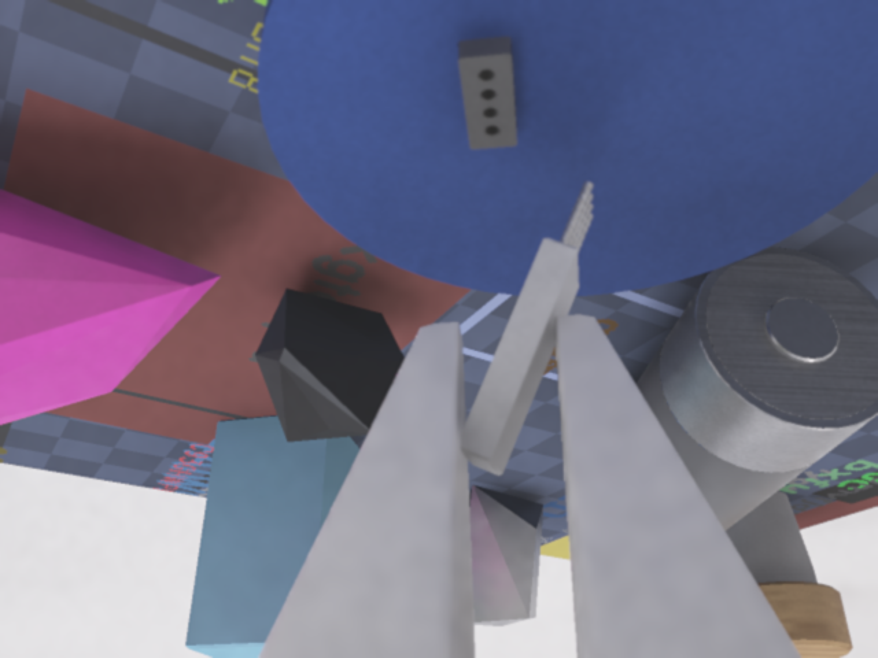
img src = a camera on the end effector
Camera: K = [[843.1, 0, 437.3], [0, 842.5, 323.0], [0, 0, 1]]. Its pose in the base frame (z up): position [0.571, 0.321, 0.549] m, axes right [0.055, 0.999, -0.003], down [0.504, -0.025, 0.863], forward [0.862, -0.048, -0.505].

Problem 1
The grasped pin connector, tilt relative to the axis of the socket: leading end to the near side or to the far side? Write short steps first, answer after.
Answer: If it were straight, the grasped pin connector would be seen about 52° from end-on
It's seen about 66° from end-on
Its rear end leans 66 - 52 = 14° to the far side, so its leading end points to the near side
=> Near side

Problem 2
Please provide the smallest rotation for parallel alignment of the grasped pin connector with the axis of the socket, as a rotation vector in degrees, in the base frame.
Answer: [-24, -15, 0]

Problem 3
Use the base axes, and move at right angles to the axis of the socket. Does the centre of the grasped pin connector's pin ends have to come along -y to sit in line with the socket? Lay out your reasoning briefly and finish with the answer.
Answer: Move right ≈ -9.4 mm, along [-0.10, 0.99, 0.00]
Move to the far side ≈ -11.9 mm, along [0.99, 0.10, 0.00]
y: -9.4 × 0.99 + -11.9 × 0.1 = -10.5 mm
=> Yes

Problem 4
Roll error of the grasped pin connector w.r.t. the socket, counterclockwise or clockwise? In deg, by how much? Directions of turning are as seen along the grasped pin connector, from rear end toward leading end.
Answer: 0°

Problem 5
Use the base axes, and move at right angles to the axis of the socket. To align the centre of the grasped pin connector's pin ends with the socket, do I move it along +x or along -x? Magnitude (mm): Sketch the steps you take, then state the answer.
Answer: Move right ≈ -9.4 mm, along [-0.10, 0.99, 0.00]
Move to the far side ≈ -11.9 mm, along [0.99, 0.10, 0.00]
x: -9.4 × -0.1 + -11.9 × 0.99 = -10.8 mm
=> -x, 10.8 mm

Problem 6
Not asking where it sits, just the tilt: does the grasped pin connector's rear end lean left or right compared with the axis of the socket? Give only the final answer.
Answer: Left

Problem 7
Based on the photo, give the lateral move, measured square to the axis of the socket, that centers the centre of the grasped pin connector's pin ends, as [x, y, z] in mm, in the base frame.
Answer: [-10.9, -10.6, 0.0]

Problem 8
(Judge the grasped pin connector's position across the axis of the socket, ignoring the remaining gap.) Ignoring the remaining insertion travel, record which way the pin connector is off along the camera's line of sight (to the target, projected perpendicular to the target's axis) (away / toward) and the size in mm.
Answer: Away, 11.9 mm

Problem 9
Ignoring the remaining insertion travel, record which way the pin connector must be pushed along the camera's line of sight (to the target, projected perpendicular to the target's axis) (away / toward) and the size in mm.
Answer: Toward, 11.9 mm

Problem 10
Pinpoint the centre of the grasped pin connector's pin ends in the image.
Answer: [588, 200]

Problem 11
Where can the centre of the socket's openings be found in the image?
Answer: [489, 104]

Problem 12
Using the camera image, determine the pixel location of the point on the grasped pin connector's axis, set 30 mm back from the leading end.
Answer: [482, 457]

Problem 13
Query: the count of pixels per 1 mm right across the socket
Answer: 10.0

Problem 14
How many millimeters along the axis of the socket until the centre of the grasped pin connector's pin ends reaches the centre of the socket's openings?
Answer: 3.8 mm

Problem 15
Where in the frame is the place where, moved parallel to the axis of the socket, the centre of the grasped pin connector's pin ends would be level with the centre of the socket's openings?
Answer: [585, 173]
